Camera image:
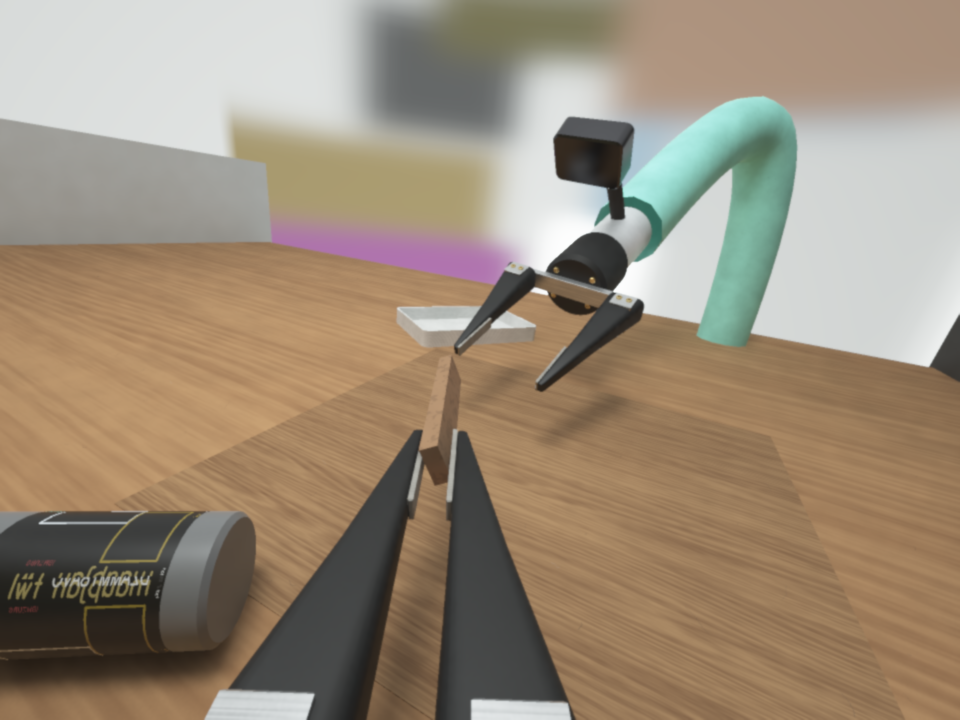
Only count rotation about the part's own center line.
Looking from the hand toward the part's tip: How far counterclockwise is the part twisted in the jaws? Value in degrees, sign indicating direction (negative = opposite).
20
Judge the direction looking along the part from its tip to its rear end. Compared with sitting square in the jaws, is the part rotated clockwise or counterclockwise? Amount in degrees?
20° clockwise
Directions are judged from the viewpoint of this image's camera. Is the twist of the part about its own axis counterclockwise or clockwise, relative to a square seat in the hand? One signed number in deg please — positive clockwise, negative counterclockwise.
-20
